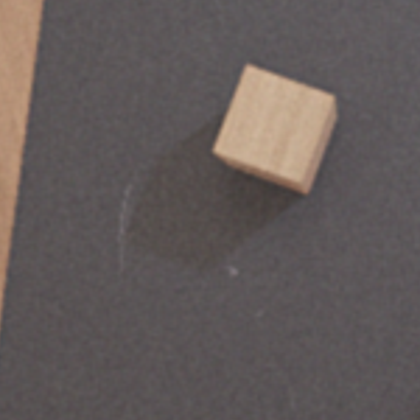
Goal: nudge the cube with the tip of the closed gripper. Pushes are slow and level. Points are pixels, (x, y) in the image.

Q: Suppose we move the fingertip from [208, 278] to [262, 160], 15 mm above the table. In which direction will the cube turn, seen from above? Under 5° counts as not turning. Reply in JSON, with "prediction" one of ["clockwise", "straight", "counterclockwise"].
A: {"prediction": "straight"}
